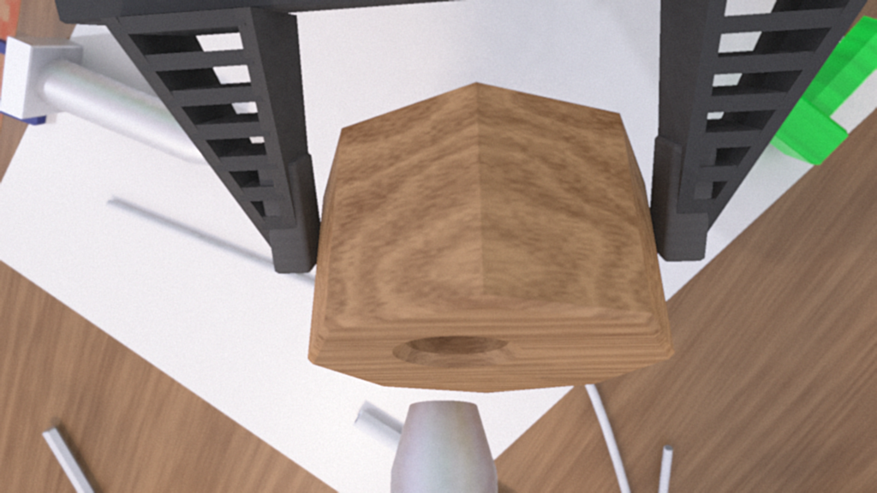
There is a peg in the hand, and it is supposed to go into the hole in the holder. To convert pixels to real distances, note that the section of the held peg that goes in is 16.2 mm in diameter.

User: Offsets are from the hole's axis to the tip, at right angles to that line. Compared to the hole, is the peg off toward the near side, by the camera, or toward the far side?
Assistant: Toward the far side, 4.0 mm.

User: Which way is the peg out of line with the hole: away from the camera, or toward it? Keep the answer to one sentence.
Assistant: It is out of line away from the camera.

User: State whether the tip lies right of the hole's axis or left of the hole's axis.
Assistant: left

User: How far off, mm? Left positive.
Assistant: 2.3 mm

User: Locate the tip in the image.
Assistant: (443, 405)

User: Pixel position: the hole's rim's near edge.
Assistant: (457, 339)

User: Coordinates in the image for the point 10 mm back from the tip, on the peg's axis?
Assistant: (443, 472)

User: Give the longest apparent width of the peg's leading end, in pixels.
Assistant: 68 px

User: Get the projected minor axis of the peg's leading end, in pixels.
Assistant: 11 px

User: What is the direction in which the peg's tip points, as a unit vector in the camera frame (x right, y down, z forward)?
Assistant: [0.00, -0.91, 0.42]

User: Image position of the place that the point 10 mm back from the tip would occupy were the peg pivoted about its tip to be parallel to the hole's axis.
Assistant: (443, 472)

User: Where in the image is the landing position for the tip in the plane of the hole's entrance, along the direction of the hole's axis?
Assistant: (443, 359)
